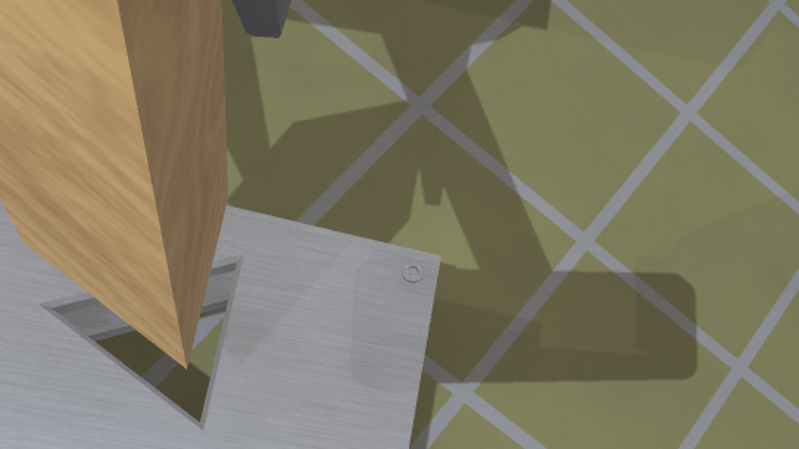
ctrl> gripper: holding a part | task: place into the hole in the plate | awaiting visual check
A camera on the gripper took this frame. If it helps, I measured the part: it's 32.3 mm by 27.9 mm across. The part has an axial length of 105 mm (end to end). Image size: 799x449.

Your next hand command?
It's lined up and straight, so push it straight in.
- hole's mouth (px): (164, 328)
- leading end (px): (148, 267)
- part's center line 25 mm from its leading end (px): (134, 207)
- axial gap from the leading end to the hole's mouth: 33 mm
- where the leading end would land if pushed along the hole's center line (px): (161, 327)
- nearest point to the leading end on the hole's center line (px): (151, 268)
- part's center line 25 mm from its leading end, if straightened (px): (135, 207)
